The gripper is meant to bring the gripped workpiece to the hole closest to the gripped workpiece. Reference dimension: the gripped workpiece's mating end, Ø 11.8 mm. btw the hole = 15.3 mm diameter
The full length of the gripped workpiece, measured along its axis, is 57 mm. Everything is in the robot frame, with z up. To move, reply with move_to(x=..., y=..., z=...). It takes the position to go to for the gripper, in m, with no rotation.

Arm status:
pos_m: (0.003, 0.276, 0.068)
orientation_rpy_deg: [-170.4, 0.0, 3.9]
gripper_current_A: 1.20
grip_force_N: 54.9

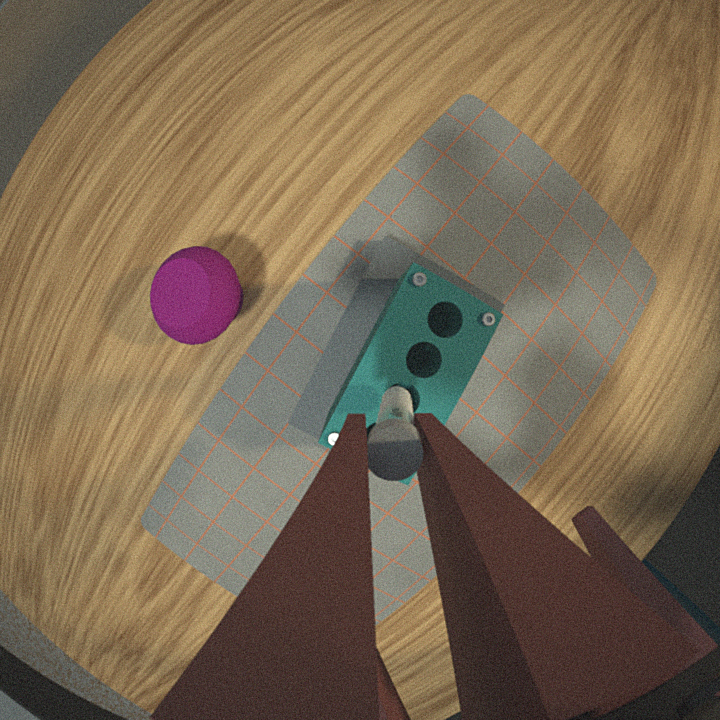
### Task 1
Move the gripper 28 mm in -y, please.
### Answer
move_to(x=0.003, y=0.248, z=0.068)
